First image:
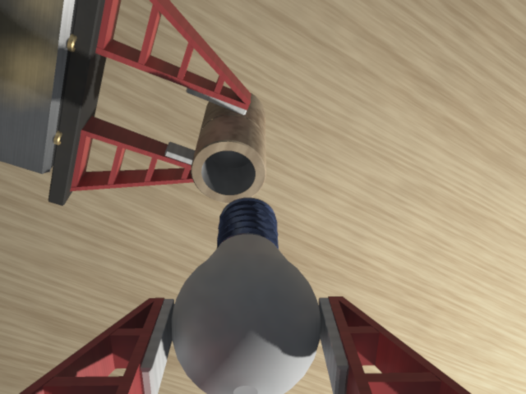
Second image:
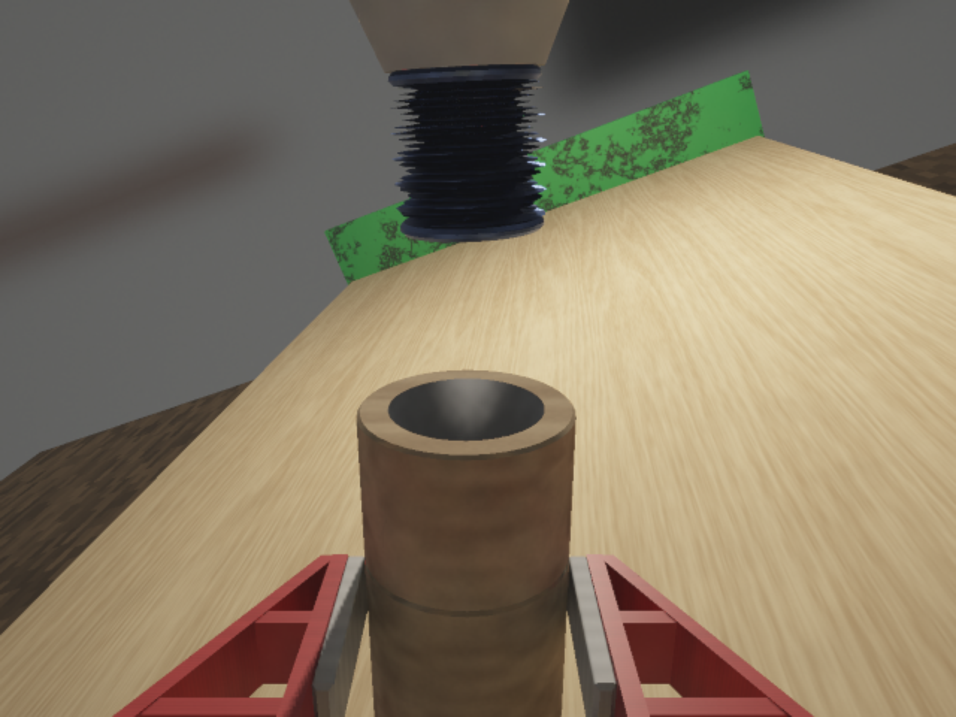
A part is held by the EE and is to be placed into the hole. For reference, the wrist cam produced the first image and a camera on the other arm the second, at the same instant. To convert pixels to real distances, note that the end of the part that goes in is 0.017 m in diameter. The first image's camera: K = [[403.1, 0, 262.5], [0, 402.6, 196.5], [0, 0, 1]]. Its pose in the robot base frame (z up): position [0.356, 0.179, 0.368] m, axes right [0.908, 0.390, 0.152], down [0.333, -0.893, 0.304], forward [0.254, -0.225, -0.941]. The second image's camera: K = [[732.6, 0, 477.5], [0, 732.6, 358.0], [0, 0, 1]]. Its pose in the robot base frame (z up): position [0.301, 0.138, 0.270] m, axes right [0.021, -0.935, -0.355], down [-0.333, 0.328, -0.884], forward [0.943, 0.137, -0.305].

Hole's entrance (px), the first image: [228, 173]
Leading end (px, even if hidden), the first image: [248, 219]
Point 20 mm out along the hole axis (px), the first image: [224, 212]
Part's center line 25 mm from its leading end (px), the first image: [247, 282]
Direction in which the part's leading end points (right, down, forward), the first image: [-0.02, -0.57, 0.82]
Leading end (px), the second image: [472, 229]
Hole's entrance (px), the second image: [466, 406]
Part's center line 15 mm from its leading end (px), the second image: [465, 89]
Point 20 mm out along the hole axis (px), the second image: [465, 228]
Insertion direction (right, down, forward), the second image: [0.00, 0.94, 0.33]
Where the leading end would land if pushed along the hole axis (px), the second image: [472, 381]
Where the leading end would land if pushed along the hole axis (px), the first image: [249, 183]
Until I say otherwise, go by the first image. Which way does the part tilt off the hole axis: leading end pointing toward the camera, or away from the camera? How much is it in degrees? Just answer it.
2° away
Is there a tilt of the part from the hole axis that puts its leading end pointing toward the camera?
No
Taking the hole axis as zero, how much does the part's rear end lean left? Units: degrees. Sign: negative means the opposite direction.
-1
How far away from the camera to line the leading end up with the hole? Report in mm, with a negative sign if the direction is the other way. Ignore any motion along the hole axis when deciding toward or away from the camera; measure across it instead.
-3
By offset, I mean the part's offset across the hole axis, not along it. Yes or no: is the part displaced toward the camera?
No
